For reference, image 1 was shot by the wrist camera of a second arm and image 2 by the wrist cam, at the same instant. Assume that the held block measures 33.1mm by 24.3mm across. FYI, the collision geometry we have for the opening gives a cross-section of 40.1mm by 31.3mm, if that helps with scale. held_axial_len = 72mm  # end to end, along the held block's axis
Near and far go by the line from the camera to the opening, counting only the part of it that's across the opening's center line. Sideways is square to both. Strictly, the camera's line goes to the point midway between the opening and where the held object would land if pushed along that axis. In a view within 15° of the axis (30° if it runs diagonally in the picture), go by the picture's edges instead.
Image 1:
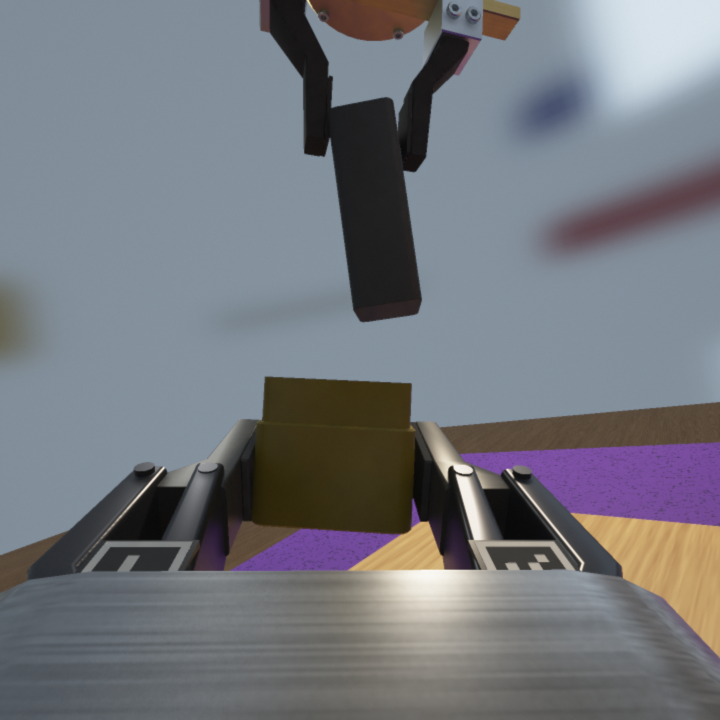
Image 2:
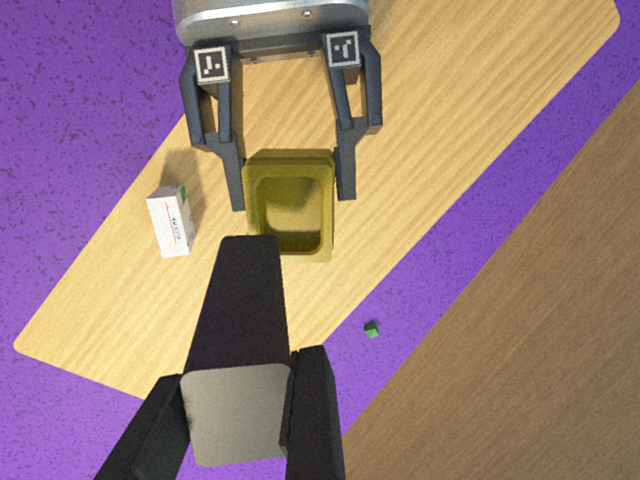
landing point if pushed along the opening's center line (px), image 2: (262, 243)
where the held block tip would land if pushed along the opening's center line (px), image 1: (385, 383)
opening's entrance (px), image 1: (344, 380)
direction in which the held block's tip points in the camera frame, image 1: [0.13, 0.99, -0.06]

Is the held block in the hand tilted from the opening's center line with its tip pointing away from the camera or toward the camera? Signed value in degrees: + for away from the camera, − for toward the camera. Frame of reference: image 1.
-1

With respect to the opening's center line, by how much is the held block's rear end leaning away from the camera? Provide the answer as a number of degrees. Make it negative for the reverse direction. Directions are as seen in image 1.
1
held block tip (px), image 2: (251, 269)
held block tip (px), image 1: (388, 312)

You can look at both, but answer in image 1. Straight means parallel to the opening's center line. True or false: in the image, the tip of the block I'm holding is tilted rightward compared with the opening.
True

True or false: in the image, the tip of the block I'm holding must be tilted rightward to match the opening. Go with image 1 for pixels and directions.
False
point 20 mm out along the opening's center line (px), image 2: (284, 233)
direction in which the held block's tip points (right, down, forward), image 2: [-0.16, -0.41, 0.90]

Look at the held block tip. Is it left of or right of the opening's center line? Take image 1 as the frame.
right
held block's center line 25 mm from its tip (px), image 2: (249, 302)
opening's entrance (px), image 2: (289, 217)

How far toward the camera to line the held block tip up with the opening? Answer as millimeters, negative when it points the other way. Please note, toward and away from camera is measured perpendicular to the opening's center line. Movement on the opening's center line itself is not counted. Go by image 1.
14

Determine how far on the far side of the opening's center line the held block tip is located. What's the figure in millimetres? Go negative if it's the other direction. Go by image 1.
14
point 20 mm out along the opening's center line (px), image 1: (347, 323)

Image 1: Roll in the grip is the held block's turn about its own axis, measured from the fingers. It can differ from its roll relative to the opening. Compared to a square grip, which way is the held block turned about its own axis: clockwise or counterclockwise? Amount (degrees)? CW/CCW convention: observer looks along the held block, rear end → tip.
clockwise, 18°
